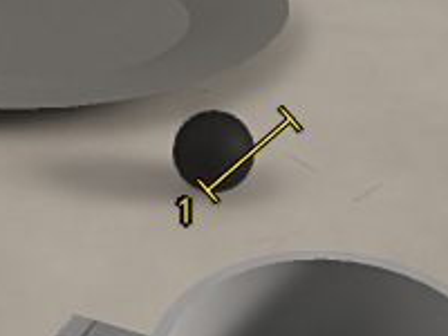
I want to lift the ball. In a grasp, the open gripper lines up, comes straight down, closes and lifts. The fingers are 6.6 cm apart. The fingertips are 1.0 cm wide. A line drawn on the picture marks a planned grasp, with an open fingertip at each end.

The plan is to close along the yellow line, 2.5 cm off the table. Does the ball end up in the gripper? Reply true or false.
false
